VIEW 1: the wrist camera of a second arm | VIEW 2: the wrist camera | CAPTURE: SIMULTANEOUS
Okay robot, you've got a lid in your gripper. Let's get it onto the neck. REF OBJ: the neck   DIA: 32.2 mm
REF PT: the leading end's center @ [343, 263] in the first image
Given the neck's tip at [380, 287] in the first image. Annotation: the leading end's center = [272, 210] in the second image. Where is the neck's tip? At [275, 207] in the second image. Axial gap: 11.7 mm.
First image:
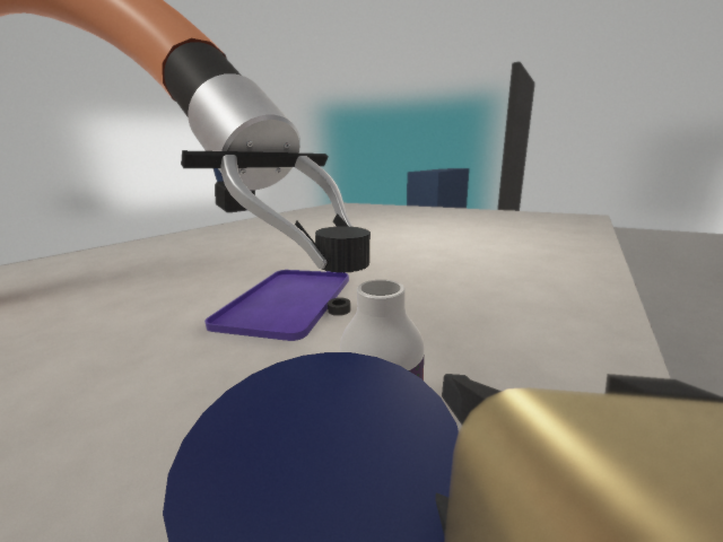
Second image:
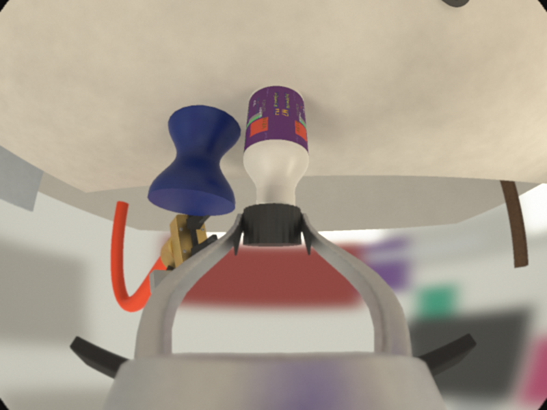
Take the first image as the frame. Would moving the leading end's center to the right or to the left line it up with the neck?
right
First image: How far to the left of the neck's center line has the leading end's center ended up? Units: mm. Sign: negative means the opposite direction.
25.4
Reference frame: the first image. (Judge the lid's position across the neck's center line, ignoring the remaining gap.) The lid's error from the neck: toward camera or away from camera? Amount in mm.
Away from camera, 19.2 mm.
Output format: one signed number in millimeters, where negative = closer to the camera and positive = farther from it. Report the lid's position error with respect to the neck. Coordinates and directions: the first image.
19.2
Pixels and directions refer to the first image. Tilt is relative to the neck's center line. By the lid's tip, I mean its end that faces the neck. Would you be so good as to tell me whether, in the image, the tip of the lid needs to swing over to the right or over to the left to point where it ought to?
It needs to swing 2.7° over to the right.
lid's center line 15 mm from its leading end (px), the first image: [342, 243]
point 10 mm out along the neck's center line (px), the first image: [380, 273]
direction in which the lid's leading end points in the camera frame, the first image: [-0.01, 0.95, 0.32]
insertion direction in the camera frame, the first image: [0.04, 0.95, 0.30]
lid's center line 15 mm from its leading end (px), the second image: [272, 232]
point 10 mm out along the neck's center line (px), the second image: [275, 218]
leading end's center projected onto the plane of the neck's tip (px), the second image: [272, 194]
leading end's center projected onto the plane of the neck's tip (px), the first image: [343, 278]
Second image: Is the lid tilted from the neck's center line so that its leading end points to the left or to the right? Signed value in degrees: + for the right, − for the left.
-1.0
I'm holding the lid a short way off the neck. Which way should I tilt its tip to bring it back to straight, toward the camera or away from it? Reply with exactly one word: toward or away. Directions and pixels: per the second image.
away
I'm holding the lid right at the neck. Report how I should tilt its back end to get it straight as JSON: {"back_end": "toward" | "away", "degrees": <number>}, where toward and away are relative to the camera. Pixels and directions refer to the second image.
{"back_end": "toward", "degrees": 2.7}
